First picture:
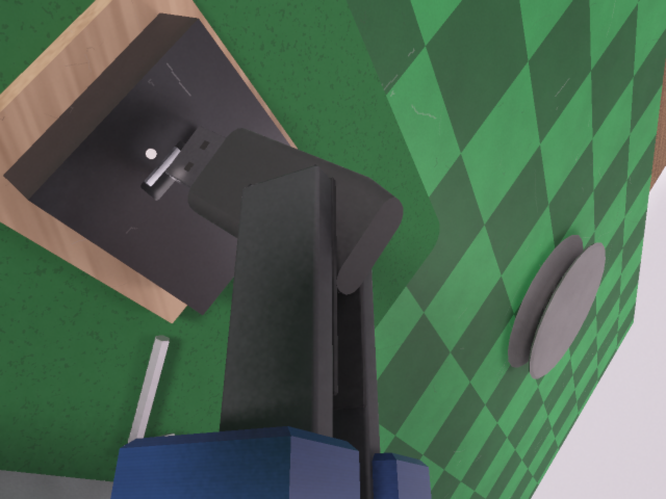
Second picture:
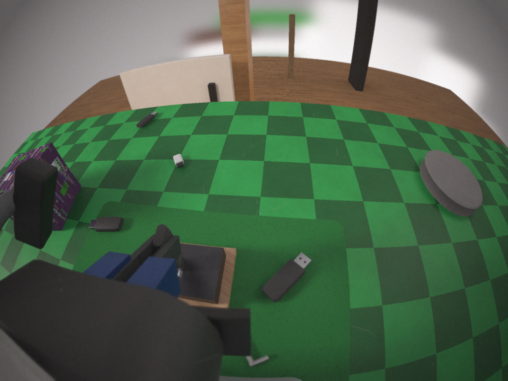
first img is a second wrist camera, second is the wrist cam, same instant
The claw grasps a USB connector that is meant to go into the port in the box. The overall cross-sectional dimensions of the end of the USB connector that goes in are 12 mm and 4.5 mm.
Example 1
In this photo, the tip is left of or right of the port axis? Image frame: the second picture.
Right

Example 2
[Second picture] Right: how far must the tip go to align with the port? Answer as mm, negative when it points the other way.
-0.7

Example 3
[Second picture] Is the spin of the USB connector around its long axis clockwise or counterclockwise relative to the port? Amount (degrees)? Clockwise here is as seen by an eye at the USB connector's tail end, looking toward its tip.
5.3° counterclockwise

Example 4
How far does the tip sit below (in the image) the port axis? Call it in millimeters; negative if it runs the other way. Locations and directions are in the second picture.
-5.1

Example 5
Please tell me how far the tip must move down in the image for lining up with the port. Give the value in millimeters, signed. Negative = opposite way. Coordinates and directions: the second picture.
5.1

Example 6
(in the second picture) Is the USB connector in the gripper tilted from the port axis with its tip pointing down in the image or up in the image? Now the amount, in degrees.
0.0°

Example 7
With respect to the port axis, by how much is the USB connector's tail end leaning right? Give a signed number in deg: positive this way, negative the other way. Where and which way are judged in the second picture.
2.3
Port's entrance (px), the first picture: [168, 170]
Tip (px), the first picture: [188, 154]
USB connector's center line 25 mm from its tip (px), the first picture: [264, 192]
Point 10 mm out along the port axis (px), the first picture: [193, 184]
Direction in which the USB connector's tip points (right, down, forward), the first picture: [-0.71, -0.38, 0.59]
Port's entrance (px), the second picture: [180, 270]
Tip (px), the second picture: [181, 264]
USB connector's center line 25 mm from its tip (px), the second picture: [171, 251]
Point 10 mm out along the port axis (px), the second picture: [175, 266]
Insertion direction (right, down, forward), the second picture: [0.04, 0.65, 0.76]
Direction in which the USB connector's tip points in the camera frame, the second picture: [0.00, 0.65, 0.76]
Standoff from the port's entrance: 1.3 mm
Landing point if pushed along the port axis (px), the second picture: [181, 264]
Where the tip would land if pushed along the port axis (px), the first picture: [185, 153]
